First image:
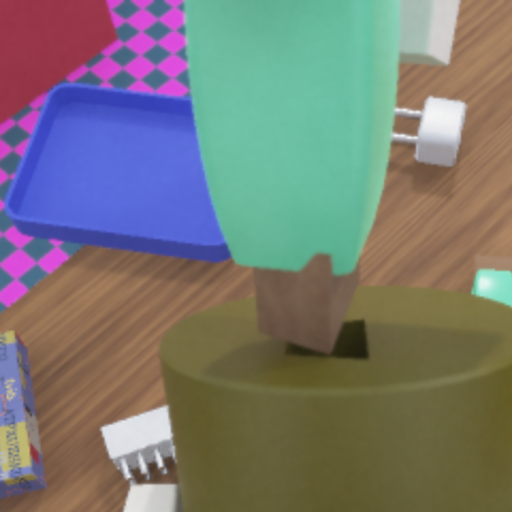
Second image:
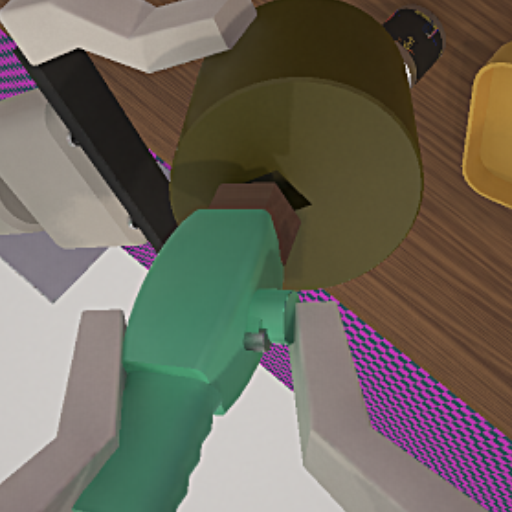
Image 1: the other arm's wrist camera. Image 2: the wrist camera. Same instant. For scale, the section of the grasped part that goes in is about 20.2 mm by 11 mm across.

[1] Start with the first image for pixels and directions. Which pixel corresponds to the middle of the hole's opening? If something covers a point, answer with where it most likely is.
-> (327, 339)

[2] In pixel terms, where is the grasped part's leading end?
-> (308, 314)

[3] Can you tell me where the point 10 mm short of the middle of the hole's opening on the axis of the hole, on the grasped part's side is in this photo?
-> (323, 268)

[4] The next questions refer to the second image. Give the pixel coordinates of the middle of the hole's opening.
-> (259, 200)

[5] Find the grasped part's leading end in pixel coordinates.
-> (253, 201)

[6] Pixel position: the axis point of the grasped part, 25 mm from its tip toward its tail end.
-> (218, 285)

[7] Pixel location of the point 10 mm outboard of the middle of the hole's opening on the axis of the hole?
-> (256, 227)

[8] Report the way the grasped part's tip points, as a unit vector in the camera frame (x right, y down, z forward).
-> [0.35, -0.80, 0.49]

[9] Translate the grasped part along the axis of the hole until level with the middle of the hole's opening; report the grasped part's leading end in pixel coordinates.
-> (255, 192)

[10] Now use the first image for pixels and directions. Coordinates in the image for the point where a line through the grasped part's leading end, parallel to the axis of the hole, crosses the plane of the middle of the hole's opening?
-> (309, 339)

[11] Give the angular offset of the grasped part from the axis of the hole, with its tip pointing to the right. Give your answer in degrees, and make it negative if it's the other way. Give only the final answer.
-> -2

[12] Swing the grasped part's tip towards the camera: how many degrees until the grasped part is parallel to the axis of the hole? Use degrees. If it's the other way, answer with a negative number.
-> 15

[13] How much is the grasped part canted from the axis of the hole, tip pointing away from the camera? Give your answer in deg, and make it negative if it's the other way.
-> 15

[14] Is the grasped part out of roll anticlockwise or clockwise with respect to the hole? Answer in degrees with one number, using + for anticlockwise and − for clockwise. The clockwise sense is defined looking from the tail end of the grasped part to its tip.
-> -12

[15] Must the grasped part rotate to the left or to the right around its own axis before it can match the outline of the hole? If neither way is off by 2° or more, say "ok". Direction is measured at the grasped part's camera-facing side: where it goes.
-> Right

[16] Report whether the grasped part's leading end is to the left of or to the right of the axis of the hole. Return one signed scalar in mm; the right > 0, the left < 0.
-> -2.5

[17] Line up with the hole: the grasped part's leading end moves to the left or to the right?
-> Right

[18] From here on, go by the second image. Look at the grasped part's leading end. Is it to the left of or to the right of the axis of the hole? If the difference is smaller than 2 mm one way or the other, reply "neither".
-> neither

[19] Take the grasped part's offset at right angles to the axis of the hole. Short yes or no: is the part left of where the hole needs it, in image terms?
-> Yes
